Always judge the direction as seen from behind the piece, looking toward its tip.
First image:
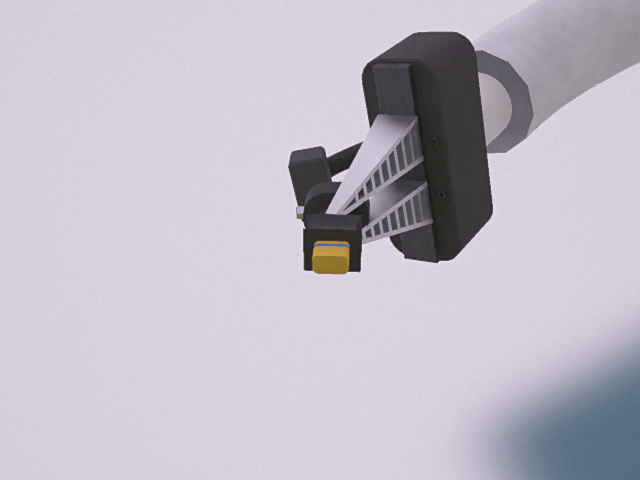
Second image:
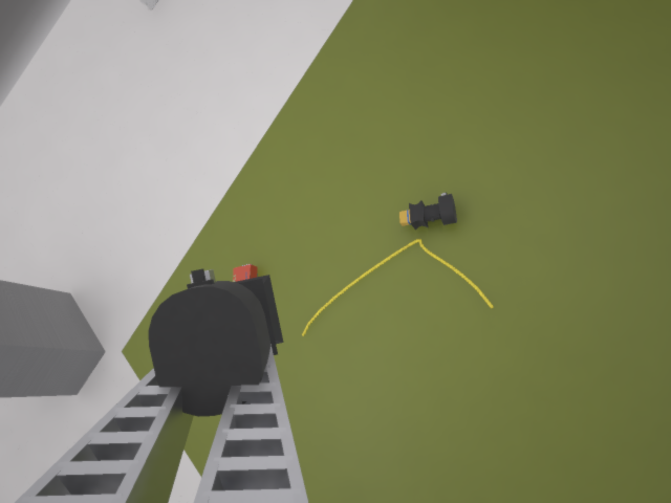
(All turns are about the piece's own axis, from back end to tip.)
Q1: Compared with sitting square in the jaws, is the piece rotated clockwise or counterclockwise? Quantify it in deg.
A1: counterclockwise, 10.3 degrees

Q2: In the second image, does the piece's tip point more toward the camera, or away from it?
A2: away

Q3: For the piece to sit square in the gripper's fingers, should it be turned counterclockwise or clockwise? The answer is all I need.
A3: clockwise
